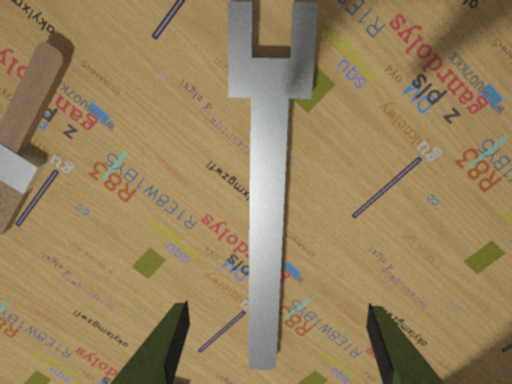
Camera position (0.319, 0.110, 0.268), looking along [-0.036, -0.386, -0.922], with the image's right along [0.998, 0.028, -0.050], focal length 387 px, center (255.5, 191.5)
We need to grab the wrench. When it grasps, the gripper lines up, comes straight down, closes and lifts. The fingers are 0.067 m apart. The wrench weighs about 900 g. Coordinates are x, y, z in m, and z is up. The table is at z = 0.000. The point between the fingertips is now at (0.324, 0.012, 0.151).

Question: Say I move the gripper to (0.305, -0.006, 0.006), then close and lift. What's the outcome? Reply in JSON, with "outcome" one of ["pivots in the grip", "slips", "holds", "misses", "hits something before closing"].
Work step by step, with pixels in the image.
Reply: Open fingertips: (205, 199) and (295, 199)
Their height above the table: 0.006 m
Way in: clear.
The fingers overlap it by 0.008 m from their tips.
Width at the pads: 0.023 m
Once gripped, the pads press on it head-on.
Weight: about 900 g
Center of mass: (267, 201), 0.001 m horizontally from the middle of where it's gripped
The pads can hold that.
Answer: {"outcome": "holds"}

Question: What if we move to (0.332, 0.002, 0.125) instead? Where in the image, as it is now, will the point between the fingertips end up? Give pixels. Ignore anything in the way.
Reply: (293, 292)

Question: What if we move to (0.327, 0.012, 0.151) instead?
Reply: (284, 314)
